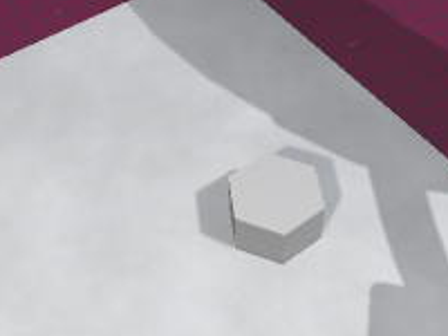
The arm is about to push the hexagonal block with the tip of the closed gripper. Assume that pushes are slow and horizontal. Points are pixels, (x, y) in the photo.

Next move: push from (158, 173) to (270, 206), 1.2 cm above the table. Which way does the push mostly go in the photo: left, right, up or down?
right

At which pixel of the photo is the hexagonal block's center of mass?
(275, 207)

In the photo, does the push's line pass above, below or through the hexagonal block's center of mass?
Through it

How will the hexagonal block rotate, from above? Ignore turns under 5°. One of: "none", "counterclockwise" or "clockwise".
none
